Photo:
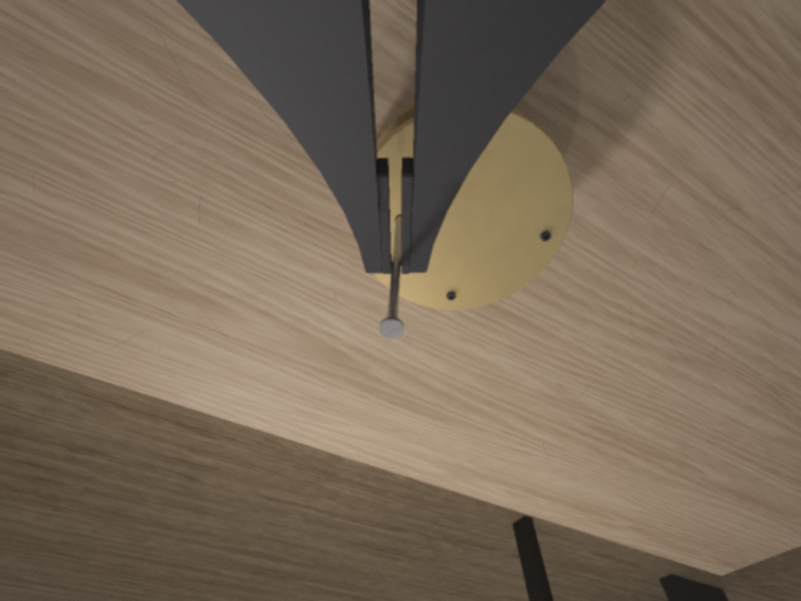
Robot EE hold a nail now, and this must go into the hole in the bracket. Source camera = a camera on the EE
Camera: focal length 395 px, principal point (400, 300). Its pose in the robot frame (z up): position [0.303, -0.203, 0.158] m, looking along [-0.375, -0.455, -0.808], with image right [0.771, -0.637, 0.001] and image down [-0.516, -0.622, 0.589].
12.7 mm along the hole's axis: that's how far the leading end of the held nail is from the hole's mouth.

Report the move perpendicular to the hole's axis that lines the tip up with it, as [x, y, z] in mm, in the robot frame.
[-4.1, -5.9, 0.0]
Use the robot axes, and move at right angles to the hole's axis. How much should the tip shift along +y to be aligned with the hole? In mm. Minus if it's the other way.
-6
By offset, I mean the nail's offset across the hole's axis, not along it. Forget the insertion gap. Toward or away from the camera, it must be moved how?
Away from the camera
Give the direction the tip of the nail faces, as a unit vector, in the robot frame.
[0.02, -0.03, -1.00]
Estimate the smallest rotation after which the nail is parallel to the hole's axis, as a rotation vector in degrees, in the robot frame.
[2, 1, 0]
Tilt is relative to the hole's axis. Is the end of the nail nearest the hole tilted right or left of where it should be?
right
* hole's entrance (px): (401, 220)
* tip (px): (399, 216)
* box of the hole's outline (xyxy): [394, 213, 408, 226]
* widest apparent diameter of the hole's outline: 14 px
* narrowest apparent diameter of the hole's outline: 12 px
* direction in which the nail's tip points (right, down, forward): [0.03, -0.58, 0.81]
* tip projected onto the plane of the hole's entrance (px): (399, 201)
